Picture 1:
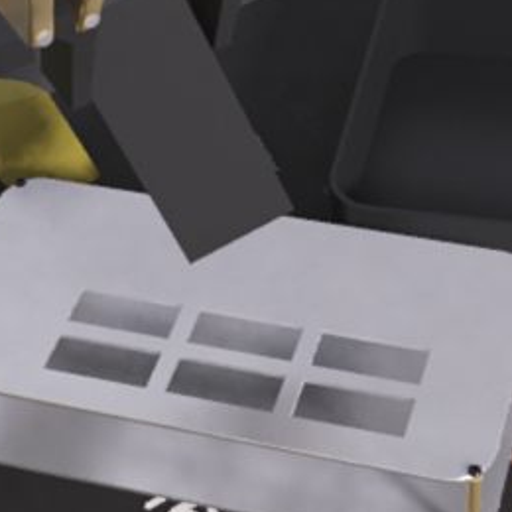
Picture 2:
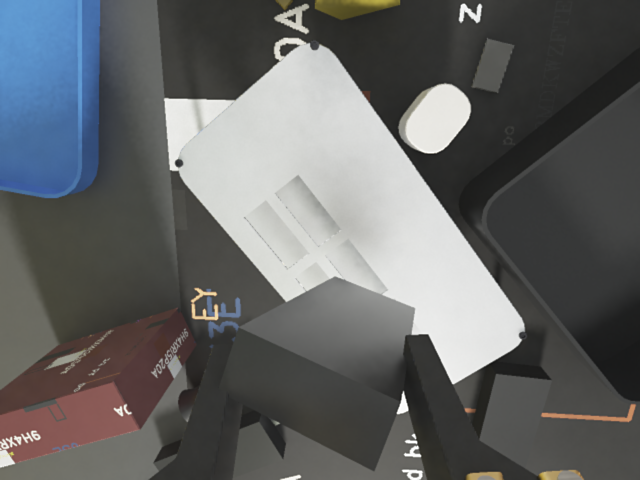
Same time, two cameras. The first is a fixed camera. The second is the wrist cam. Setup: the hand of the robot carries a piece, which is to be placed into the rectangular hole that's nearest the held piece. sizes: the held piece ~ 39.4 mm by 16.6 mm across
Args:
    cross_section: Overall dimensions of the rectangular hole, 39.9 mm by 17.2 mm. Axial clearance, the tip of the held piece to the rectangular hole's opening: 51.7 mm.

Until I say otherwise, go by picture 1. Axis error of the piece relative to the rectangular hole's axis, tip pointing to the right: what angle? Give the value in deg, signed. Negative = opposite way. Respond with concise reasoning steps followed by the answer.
Tip at [235, 224]
50 mm back along its center line: [174, 112]
If it were straight, that would be at [222, 111]
The difference has a component of 48.0 px to the left
At about 3.16 px/mm, that's 48.0 / 3.16 = 15.2 mm
Its tail end leans asin(15.2 / 50) = 18° that way, so its tip points to the right
=> 18
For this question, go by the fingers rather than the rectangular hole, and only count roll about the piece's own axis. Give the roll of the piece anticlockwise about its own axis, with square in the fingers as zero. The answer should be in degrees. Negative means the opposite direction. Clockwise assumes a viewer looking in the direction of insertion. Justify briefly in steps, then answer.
Across its tip, its midline runs from [184, 251] to [287, 196]
Square in the fingers, that would run from [193, 261] to [277, 187]
So it's rolled about 22° clockwise
=> -22
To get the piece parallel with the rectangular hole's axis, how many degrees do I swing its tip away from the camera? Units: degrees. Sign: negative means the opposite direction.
6
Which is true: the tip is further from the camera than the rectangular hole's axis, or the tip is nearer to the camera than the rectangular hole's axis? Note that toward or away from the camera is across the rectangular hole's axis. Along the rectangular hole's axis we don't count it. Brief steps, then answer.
Picture 1: tip at [235, 224], rectangular hole at [244, 334]
Picture 2: tip at [368, 308], rectangular hole at [356, 272]
Let g be the gap along the axis, d the offset away from picture 1's camera, and s the offset to the right in picture 1
s ≈ 1.6 mm
In picture 1 it looks 37.2 mm out along the axis: 0.67 g + 0.75 d = 37.2
In picture 2 it looks 16.7 mm out along the axis: 0.36 g - 0.75 d + 0.55 s = 16.7
Solving: g = 51.5 mm, d = 3.6 mm
=> Further
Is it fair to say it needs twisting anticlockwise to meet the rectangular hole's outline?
No
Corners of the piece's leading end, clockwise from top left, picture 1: [178, 237], [280, 184], [294, 209], [190, 264]
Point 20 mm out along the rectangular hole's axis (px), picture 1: [240, 296]
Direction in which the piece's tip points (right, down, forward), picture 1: [0.38, 0.69, 0.62]
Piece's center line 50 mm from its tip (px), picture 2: [346, 337]
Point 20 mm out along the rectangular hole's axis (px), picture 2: [358, 286]
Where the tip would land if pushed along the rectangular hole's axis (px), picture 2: [362, 269]
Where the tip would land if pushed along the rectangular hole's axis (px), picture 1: [248, 325]
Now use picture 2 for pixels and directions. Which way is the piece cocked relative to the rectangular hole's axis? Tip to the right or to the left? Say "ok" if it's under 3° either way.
Right
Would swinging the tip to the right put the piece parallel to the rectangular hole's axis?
No
